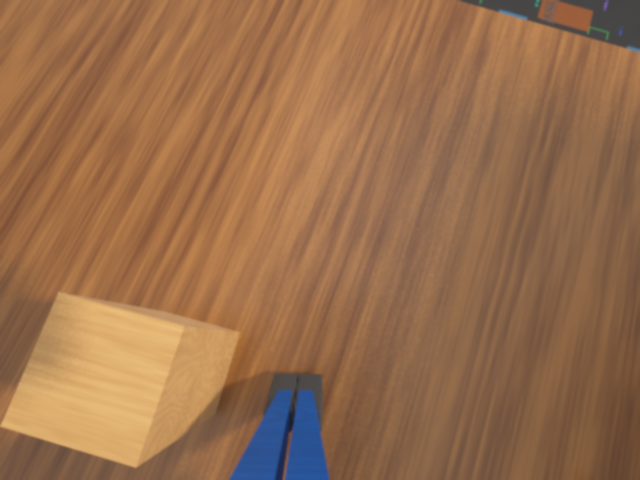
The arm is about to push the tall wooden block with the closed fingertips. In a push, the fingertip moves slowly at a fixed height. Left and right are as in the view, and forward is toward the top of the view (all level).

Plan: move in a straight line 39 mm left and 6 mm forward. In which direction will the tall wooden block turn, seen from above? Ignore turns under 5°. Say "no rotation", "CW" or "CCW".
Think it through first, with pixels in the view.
The push goes from (298, 382) to (205, 366).
In the view, it goes mostly left.
The center of mass is at (153, 366). Projected to the push's height, it's at (184, 361).
The push's line passes through the center of mass.
Pushing left, through the center of mass, slides it with almost no turn.
Answer: no rotation
